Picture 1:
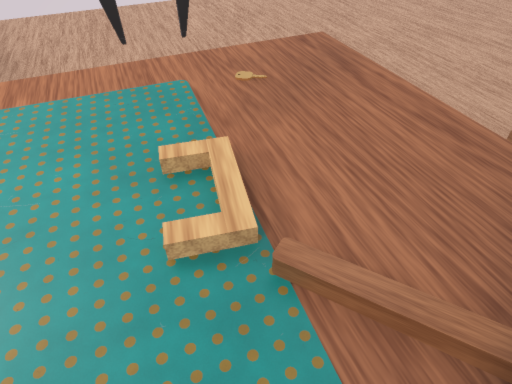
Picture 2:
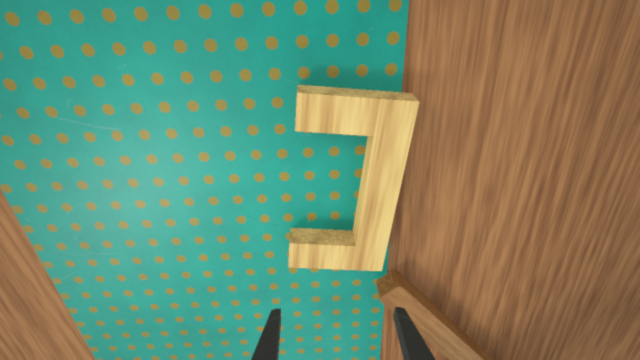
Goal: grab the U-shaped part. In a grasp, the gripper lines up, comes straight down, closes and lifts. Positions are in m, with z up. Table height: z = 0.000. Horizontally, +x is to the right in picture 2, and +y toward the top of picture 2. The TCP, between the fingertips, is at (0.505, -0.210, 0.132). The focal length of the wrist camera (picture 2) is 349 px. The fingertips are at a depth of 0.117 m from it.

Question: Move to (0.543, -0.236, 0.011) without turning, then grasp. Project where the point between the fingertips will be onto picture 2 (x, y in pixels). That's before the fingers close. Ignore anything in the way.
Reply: (379, 191)

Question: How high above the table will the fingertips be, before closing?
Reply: 0.011 m

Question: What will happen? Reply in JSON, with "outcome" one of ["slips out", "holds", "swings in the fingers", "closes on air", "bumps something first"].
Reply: {"outcome": "holds"}
